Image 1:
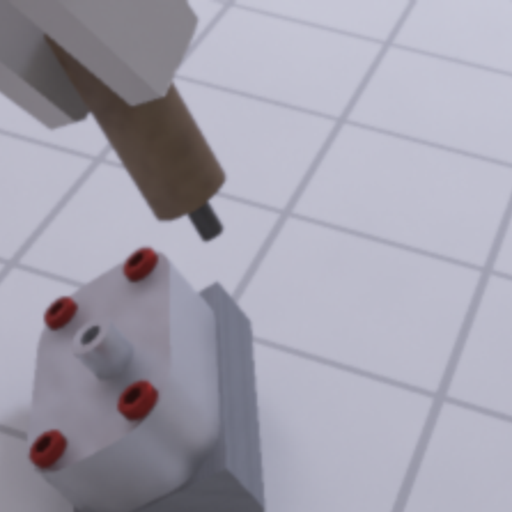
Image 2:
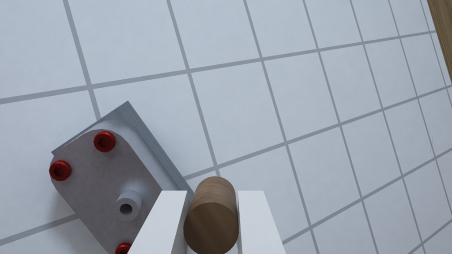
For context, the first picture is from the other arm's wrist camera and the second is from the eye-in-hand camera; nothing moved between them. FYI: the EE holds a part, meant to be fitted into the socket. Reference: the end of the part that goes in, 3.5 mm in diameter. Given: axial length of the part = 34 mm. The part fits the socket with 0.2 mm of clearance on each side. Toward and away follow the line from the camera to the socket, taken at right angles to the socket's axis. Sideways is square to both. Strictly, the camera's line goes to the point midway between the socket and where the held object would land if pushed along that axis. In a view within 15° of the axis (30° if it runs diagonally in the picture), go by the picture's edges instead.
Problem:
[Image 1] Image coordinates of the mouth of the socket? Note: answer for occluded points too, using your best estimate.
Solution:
(90, 335)
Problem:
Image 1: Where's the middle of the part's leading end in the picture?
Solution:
(213, 234)
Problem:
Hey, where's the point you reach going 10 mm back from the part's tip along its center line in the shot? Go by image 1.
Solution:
(177, 173)
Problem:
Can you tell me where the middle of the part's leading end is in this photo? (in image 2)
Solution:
(215, 191)
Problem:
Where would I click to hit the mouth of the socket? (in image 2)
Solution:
(126, 209)
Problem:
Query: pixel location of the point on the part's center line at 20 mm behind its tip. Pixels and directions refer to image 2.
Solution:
(213, 210)
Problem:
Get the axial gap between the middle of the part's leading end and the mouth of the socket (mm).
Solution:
8.3 mm
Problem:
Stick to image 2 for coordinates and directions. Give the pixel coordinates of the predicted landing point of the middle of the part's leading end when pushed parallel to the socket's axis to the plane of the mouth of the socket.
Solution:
(216, 180)
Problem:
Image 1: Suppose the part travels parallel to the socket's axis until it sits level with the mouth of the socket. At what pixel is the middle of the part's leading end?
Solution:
(245, 274)
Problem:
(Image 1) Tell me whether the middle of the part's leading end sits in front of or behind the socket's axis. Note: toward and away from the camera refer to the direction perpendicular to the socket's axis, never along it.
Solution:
In front
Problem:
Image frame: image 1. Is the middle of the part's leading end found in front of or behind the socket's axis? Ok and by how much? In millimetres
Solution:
In front, 18.0 mm
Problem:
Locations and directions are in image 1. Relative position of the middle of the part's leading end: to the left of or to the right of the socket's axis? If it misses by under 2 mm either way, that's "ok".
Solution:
Right
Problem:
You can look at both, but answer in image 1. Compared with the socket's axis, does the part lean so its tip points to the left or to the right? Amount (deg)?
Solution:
Left, 8°
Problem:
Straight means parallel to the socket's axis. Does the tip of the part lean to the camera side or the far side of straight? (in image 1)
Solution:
It leans to the camera side, by 6°.
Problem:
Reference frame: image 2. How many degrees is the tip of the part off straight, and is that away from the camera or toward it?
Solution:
9°, away from the camera
